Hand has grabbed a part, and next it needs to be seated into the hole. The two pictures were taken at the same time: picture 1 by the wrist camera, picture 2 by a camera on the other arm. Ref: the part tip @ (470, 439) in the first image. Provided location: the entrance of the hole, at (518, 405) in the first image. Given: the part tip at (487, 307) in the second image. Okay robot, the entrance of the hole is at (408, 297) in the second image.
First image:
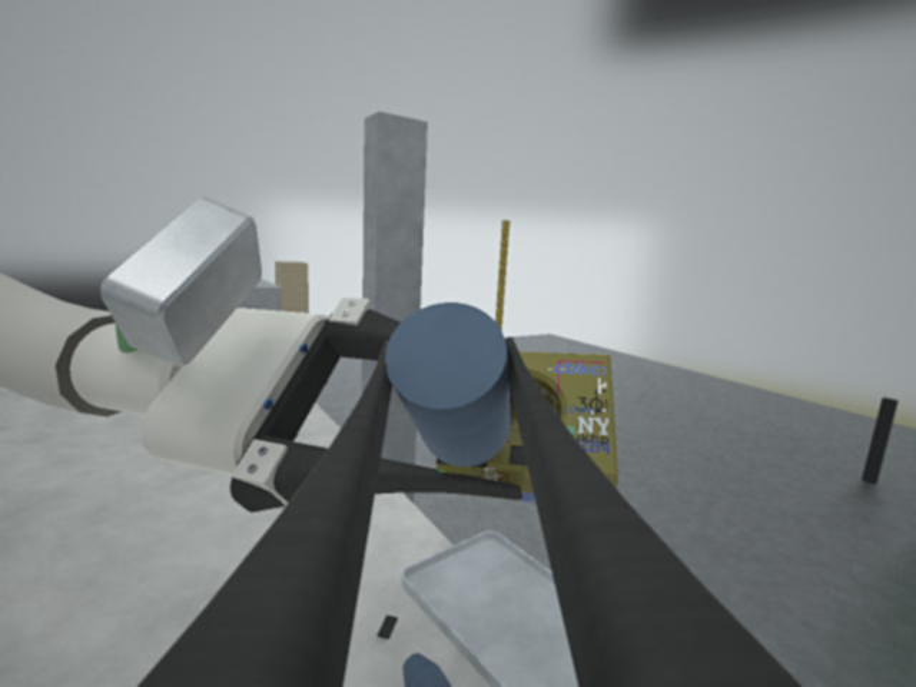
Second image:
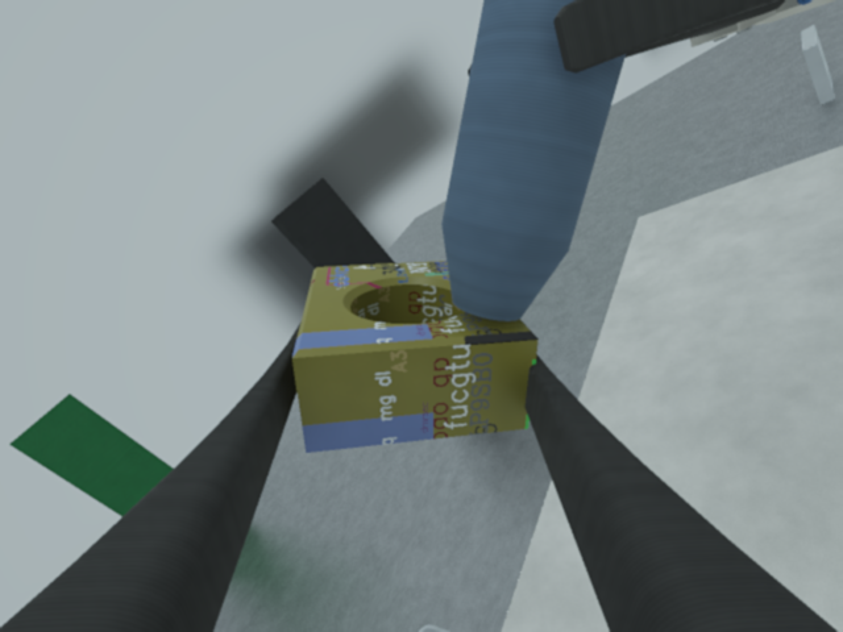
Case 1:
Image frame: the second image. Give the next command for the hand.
Tilt the part's tail end 10.1° to the left and 4.7° nearer to the camera, pivoting on its tip. Shift the part 21.4 mm to the left and 12.6 mm further from the camera. Then guide it straight in.
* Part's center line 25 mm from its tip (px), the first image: (463, 414)
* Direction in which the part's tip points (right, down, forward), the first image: [0.12, 0.51, 0.85]
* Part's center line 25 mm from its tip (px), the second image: (510, 210)
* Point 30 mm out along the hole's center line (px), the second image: (406, 190)
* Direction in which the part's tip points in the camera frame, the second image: [-0.17, 0.93, 0.33]
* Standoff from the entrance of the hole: 2.2 mm
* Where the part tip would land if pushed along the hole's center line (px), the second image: (486, 315)
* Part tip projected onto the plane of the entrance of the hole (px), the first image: (471, 442)
